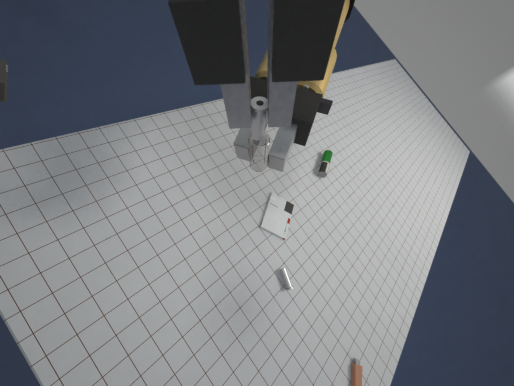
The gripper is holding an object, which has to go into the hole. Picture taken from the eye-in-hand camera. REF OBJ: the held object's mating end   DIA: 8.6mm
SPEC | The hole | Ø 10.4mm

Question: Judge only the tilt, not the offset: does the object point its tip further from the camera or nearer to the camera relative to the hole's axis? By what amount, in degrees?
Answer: 0 degrees
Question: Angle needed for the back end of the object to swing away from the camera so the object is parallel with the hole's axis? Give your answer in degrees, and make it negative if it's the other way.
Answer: 0
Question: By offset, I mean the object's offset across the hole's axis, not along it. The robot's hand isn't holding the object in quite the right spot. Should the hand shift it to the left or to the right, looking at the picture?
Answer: It should shift it to the right.
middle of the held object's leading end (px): (257, 135)
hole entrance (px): (259, 139)
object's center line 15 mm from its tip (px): (258, 120)
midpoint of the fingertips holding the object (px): (259, 115)
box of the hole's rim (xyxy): [252, 134, 266, 145]
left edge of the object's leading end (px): (251, 135)
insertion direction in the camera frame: [-0.01, 0.45, 0.89]
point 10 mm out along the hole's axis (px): (259, 129)
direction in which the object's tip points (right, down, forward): [-0.05, 0.45, 0.89]
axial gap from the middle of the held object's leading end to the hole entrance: 3.9 mm
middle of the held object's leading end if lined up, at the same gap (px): (259, 135)
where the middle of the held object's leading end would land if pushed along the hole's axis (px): (257, 139)
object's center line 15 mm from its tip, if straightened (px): (257, 120)
